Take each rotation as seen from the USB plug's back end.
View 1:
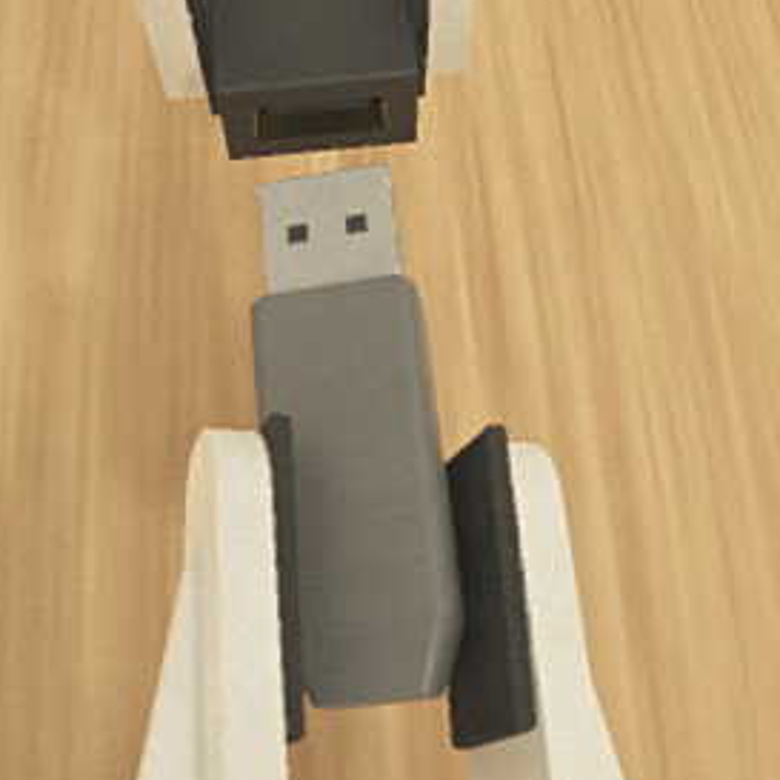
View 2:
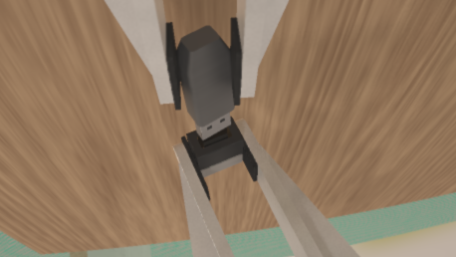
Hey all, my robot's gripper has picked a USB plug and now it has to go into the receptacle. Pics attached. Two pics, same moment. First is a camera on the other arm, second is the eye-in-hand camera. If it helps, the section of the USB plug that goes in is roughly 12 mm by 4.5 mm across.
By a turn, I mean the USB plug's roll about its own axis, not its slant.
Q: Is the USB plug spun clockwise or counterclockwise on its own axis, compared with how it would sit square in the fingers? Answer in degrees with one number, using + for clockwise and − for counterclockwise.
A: -28
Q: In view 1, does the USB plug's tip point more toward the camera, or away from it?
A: away
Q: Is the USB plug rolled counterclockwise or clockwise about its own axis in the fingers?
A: counterclockwise
